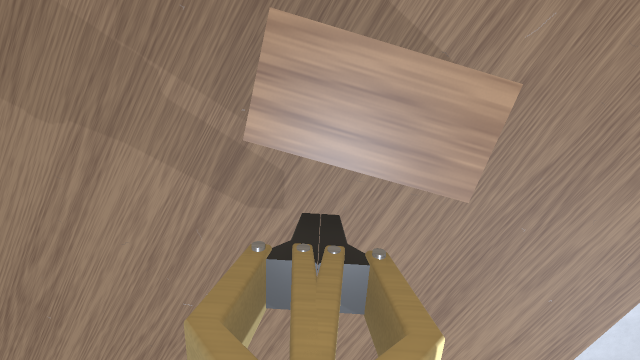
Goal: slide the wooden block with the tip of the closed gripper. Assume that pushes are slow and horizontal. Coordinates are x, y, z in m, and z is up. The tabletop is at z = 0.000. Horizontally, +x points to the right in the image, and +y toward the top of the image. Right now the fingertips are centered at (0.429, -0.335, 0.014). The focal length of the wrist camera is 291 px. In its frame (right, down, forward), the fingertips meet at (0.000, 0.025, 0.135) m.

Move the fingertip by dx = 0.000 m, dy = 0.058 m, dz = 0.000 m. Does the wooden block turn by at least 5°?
Yes

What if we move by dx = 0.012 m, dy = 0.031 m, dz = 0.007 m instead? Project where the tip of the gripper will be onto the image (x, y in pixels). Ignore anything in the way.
(347, 172)

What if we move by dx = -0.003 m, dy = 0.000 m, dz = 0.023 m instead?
(309, 259)
